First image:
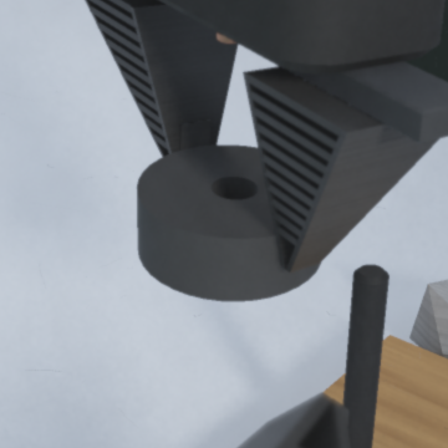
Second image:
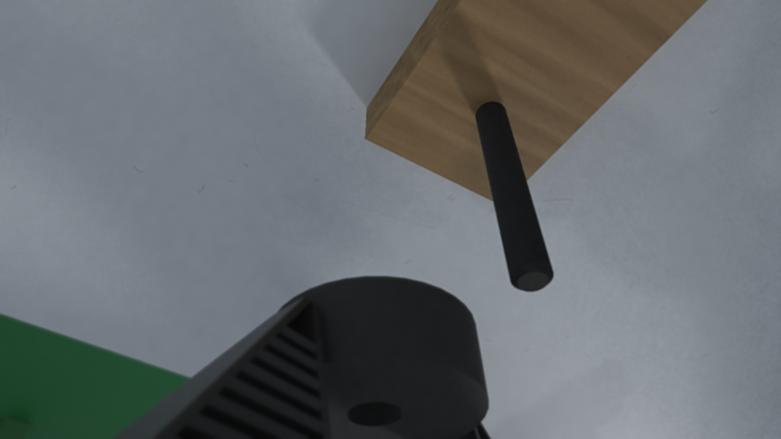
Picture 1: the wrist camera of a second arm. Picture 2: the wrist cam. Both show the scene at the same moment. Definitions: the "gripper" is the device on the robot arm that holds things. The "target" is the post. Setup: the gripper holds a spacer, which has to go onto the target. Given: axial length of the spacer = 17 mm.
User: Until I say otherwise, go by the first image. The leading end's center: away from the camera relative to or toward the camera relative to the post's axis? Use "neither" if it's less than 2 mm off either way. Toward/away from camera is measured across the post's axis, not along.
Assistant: toward
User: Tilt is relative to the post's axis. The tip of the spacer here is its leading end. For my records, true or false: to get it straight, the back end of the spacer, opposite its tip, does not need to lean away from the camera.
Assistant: False
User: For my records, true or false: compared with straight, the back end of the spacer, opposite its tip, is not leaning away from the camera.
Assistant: True
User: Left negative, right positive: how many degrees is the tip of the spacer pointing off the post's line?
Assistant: -2°
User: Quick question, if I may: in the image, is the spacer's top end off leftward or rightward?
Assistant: It is off 2° rightward.
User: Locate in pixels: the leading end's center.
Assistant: [232, 248]
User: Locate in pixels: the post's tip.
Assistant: [371, 270]
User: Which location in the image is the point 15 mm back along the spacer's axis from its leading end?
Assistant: [234, 195]
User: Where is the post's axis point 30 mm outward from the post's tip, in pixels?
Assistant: [381, 163]
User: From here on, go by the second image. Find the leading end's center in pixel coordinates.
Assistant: [373, 337]
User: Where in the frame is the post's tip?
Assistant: [533, 282]
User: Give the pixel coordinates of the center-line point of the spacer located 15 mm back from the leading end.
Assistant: [374, 405]
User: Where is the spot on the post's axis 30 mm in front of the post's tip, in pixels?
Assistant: [566, 415]
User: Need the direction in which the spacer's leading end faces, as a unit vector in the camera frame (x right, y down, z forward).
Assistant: [-0.04, -0.72, 0.69]
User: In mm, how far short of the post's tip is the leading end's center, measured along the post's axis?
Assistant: 8.1 mm
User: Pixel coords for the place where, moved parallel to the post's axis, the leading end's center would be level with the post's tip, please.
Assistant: [373, 307]
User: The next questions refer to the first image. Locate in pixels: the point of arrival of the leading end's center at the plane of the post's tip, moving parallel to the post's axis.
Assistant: [231, 277]
